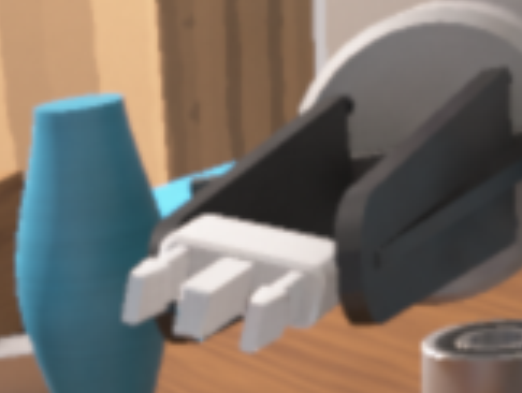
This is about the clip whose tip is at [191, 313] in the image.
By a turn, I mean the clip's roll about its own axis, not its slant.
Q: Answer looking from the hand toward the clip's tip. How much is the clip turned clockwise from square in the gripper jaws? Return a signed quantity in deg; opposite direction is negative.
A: -19
